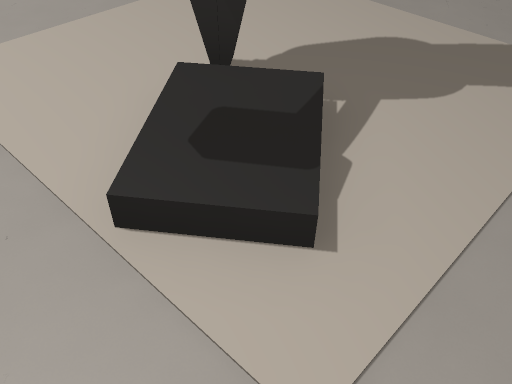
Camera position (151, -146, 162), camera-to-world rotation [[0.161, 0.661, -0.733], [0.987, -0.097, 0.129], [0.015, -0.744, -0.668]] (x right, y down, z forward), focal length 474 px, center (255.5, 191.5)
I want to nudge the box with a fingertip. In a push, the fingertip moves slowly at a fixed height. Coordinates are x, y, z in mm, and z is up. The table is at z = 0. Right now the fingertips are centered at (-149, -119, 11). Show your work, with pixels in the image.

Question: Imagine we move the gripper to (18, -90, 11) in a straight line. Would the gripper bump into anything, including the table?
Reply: Path of the gripper's tip: (222, 62) to (328, 235)
Height above the table: 11 mm to 11 mm
After 16 mm, a finger hits the box at (213, 64).
Answer: Yes
